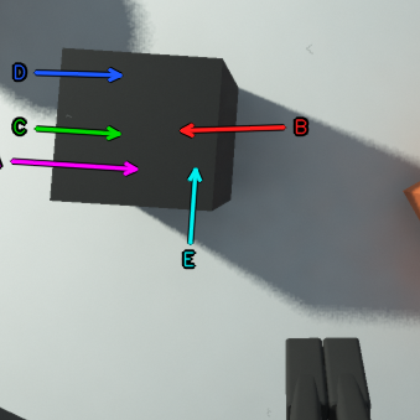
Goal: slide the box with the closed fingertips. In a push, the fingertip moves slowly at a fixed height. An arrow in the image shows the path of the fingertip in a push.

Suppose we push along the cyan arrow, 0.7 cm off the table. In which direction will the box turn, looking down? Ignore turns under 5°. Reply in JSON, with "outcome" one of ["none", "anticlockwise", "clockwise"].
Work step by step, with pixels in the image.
The push goes from [190, 242] to [195, 169].
In the image, it goes mostly up.
The center of mass is at [159, 135]. Projected to the push's height, it's at [172, 138].
The push's line passes right of the center of mass.
Pushing up, right of the center of mass, turns it counterclockwise.
Answer: {"outcome": "anticlockwise"}
